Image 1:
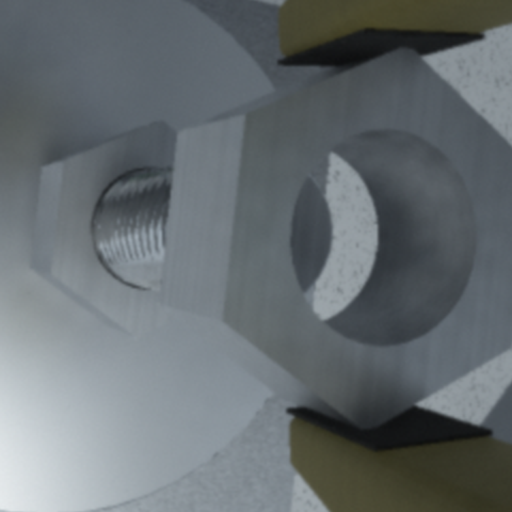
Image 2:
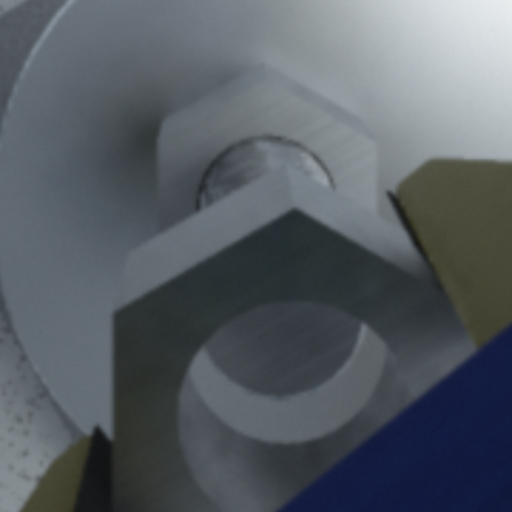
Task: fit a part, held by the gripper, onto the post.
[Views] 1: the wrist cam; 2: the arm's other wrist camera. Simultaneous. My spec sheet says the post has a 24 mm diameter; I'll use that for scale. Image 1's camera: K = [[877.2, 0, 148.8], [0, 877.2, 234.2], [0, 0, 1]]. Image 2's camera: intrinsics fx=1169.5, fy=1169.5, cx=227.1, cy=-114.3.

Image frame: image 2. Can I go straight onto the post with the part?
Yes. It's lined up and straight, so guide it straight on.
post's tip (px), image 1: (266, 232)
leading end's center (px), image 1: (299, 234)
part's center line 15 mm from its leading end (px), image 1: (360, 236)
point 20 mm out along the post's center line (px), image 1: (339, 234)
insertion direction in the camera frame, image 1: [-0.33, -0.02, 0.94]
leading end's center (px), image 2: (285, 342)
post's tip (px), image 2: (280, 313)
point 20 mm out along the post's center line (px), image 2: (287, 377)
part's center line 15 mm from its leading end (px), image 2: (292, 395)
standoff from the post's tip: 10.0 mm
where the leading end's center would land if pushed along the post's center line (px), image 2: (281, 312)
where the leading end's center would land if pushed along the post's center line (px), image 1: (266, 233)
